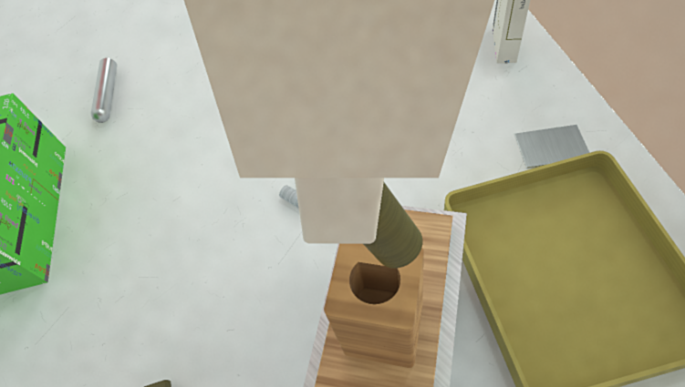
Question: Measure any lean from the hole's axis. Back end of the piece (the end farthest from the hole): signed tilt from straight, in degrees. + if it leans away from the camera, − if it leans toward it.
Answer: 5.2°
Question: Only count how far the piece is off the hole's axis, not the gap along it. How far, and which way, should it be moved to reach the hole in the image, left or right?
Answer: 9.4 mm left
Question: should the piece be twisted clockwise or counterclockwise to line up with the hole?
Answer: clockwise
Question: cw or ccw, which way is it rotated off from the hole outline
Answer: ccw
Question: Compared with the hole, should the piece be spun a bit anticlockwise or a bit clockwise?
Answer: clockwise
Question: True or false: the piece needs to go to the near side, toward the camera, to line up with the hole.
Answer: True
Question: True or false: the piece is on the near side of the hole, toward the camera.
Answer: False
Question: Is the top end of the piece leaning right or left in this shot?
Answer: Left.
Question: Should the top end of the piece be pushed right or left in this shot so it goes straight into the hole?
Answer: Right.
